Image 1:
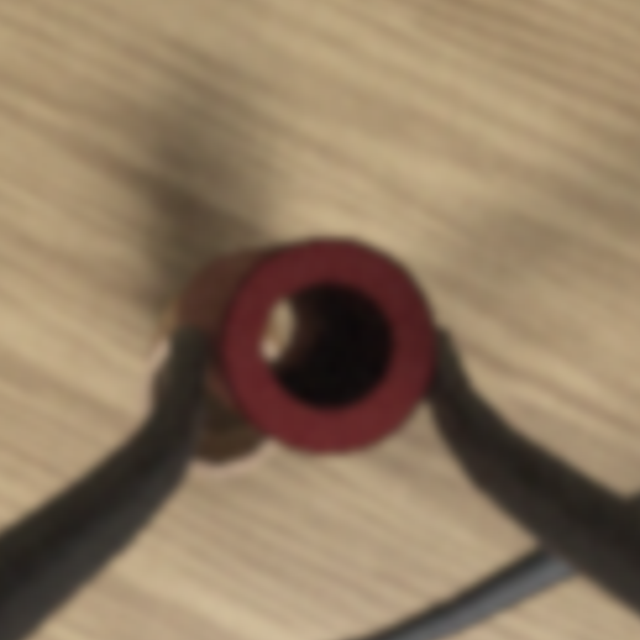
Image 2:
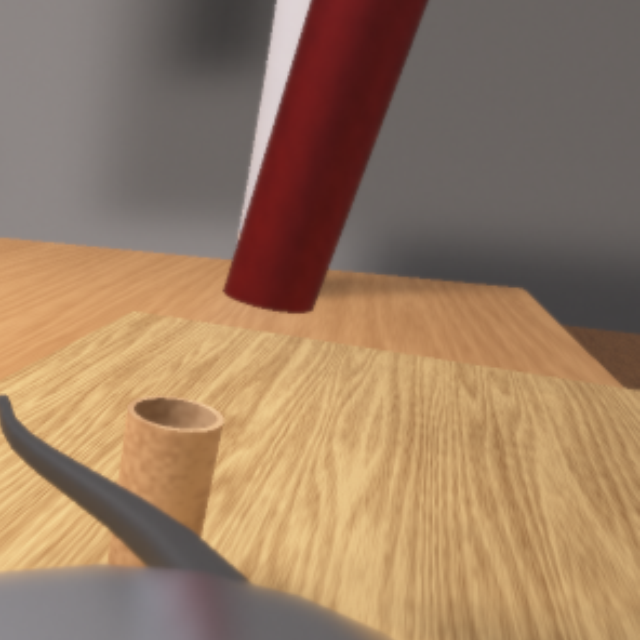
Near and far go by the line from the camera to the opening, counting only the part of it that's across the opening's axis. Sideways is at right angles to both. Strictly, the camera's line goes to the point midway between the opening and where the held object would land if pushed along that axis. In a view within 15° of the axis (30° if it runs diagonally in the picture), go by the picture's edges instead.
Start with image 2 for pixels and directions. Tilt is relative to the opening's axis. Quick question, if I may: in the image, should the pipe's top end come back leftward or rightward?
It should come back 6° leftward.

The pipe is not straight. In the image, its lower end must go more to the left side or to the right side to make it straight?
right

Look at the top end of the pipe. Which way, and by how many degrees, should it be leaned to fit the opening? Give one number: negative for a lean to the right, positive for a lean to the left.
+6°

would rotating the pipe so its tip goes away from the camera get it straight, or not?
no

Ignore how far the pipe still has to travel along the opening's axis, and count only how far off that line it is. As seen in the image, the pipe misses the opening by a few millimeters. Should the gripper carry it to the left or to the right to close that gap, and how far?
To the left, 14.3 mm

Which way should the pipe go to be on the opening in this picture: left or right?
left
